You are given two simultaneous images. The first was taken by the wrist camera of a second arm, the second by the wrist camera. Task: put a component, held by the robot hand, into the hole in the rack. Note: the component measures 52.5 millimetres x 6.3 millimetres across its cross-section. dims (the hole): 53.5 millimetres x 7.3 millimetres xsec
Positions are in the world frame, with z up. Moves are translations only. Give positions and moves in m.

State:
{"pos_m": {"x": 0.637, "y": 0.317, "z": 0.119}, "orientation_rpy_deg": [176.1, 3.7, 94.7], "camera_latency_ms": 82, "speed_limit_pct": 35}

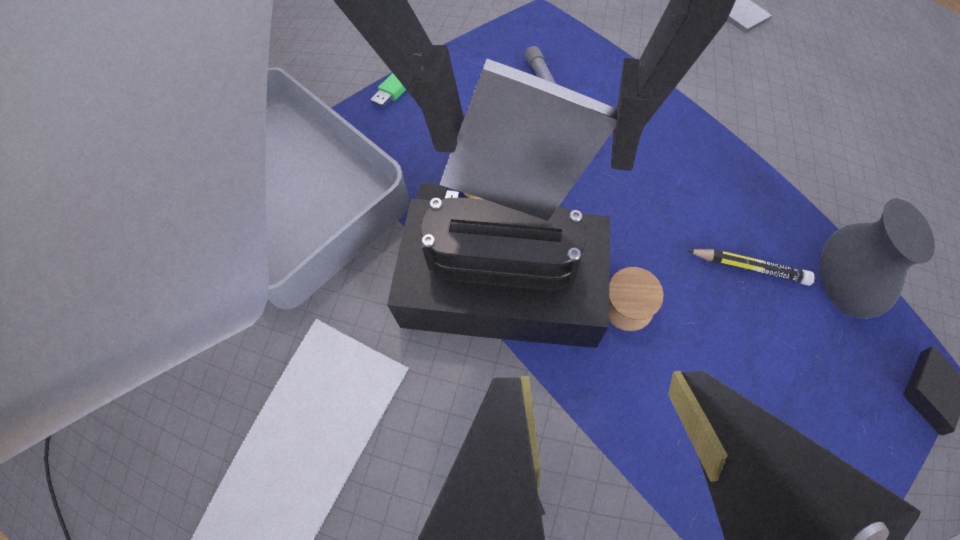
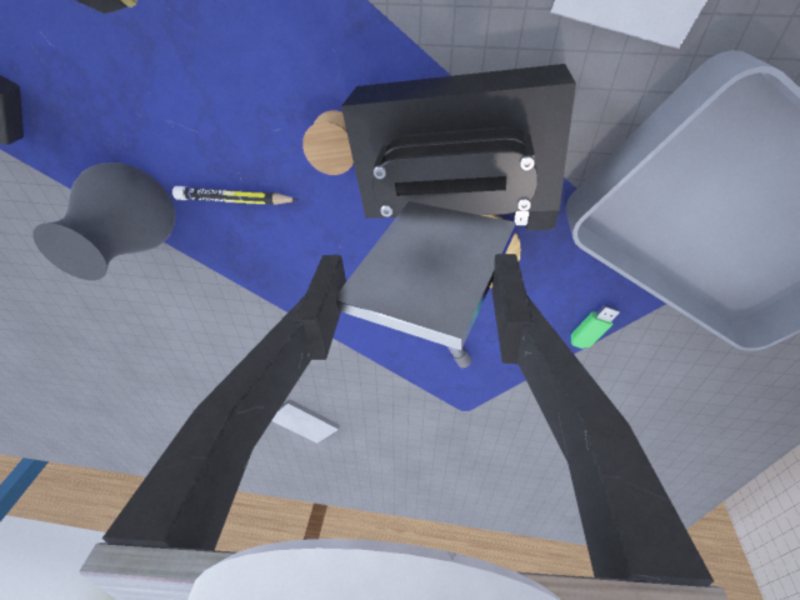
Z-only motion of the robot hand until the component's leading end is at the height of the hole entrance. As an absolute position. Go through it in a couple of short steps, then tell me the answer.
Now at {"x": 0.637, "y": 0.317, "z": 0.119}
Move by {"x": 0.000, "y": 0.000, "z": -0.015}
x: 0.637 + 0.000 = 0.637
y: 0.317 + 0.000 = 0.317
z: 0.119 - 0.015 = 0.104
So: {"x": 0.637, "y": 0.317, "z": 0.104}
